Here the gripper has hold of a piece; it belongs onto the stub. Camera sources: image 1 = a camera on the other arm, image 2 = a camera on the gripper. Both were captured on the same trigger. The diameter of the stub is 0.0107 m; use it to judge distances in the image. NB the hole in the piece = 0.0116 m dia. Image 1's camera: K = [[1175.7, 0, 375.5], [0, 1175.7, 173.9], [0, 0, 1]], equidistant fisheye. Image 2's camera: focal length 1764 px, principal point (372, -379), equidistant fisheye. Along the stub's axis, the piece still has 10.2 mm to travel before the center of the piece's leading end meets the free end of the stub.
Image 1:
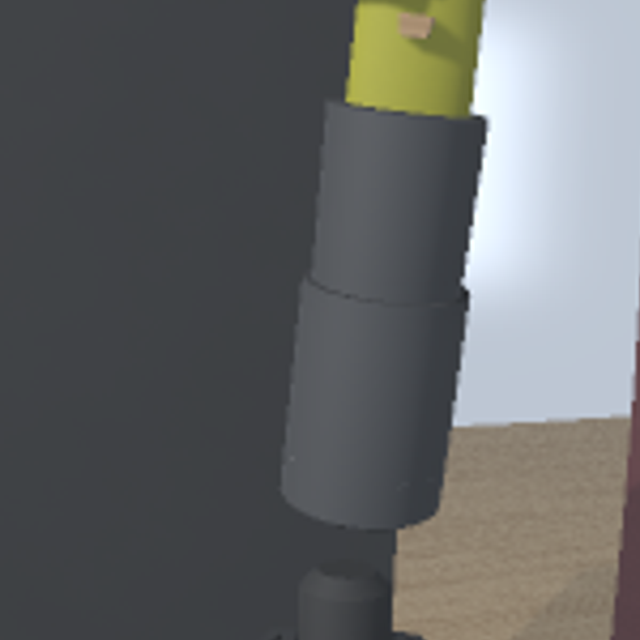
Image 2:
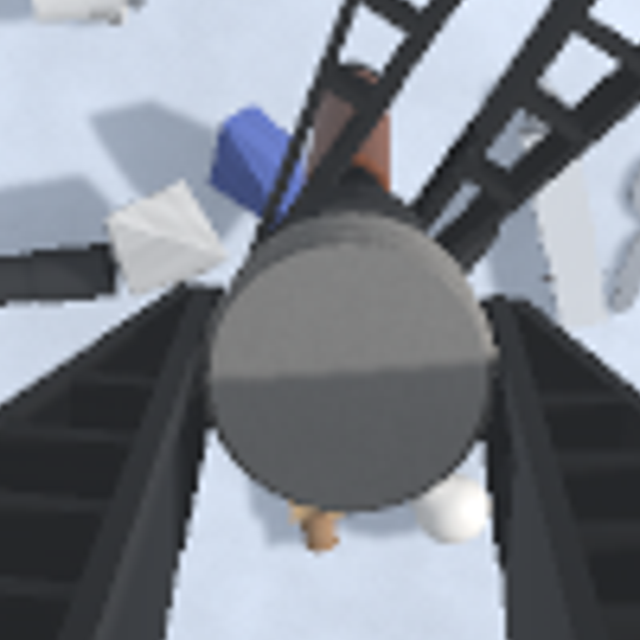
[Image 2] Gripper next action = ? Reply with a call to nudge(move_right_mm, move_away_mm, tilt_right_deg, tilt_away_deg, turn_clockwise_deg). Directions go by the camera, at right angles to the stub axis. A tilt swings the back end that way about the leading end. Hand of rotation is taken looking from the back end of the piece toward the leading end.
nudge(-1.4, 4.8, 0, 9, 0)

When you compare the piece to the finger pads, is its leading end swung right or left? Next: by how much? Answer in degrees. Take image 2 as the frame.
0.1 deg right
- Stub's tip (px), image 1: (346, 569)
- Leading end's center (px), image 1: (360, 496)
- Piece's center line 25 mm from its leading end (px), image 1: (387, 276)
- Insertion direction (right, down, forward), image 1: [-0.03, 1.00, 0.01]
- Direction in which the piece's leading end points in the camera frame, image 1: [-0.12, 0.98, 0.14]
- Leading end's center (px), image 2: (354, 256)
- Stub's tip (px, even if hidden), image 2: (342, 269)
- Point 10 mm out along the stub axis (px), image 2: (340, 293)
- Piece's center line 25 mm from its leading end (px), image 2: (353, 285)
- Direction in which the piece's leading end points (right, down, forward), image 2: [0.00, 0.24, 0.97]
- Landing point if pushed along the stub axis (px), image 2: (355, 233)
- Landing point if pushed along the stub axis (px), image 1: (357, 583)

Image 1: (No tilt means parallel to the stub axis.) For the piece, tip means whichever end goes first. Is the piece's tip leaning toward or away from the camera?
It's leaning away from the camera.
